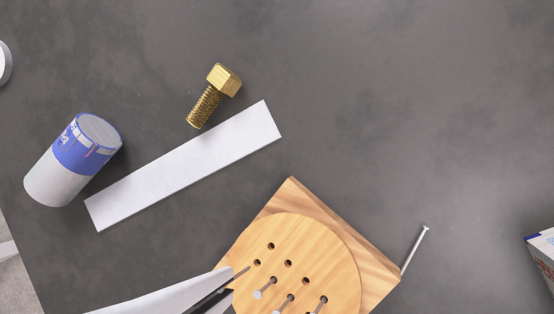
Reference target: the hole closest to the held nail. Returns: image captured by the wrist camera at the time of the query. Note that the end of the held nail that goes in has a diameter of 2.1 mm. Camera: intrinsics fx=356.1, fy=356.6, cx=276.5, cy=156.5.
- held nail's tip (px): [250, 266]
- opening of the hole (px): [257, 262]
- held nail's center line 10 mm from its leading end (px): [242, 272]
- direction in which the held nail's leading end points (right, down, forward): [0.35, 0.00, 0.94]
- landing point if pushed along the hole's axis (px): [256, 262]
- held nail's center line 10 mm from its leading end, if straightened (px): [242, 271]
